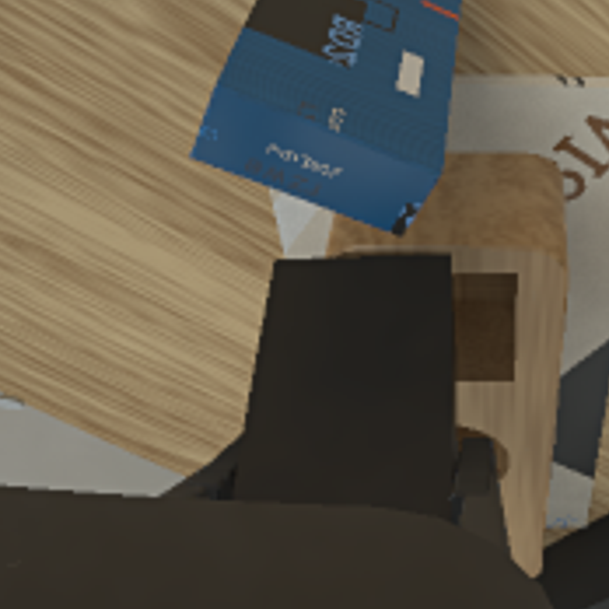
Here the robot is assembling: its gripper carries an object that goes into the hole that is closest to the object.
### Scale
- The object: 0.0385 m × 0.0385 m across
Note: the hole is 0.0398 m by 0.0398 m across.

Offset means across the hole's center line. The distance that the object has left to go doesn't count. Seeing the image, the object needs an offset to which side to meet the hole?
The right
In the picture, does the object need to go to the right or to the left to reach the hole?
It needs to go to the right.
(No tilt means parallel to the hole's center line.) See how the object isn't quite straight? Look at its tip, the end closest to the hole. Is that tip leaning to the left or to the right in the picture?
Left
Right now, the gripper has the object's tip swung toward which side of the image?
Left
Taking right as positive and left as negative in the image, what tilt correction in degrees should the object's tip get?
2.8°
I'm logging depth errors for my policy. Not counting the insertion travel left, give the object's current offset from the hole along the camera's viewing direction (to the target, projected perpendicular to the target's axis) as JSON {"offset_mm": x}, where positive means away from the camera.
{"offset_mm": -9}
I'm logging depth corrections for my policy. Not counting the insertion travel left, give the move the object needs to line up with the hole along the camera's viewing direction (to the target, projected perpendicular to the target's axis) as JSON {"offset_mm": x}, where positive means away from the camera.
{"offset_mm": 9}
